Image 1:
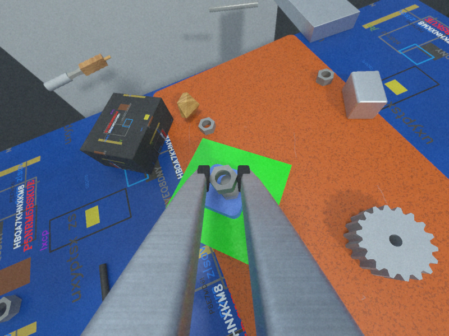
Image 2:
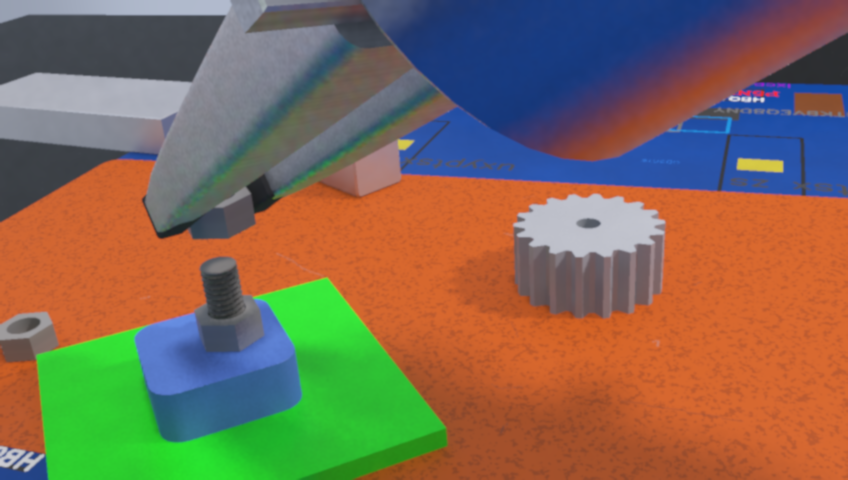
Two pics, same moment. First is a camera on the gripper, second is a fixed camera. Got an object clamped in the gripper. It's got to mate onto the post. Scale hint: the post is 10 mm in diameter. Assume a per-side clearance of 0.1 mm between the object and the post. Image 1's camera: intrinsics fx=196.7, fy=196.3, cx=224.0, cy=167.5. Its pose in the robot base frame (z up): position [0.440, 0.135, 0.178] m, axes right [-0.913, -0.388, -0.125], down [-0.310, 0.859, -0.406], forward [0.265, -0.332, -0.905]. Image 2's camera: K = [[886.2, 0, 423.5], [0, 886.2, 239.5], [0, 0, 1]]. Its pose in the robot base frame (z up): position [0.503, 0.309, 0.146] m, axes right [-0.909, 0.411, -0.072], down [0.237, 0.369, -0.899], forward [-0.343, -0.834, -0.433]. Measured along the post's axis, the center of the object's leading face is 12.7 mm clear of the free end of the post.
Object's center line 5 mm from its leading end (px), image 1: (223,179)
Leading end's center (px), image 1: (224,181)
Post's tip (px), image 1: (227,180)
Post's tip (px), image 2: (217,264)

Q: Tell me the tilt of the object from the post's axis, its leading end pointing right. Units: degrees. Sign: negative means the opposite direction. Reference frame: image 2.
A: 0.0

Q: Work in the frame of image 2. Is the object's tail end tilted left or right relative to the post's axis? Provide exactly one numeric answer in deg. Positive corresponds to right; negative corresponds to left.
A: 0.0
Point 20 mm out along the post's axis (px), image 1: (223,170)
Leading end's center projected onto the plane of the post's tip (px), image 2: (229,270)

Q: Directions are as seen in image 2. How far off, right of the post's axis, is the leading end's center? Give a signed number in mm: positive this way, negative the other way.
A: 3

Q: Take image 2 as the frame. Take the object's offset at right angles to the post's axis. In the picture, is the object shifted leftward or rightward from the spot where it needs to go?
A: It's shifted rightward.
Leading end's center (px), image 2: (220,225)
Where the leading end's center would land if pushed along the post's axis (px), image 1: (226,187)

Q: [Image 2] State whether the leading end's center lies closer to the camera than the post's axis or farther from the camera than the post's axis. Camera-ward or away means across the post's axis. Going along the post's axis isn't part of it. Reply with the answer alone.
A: Closer

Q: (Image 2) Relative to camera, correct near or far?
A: Far
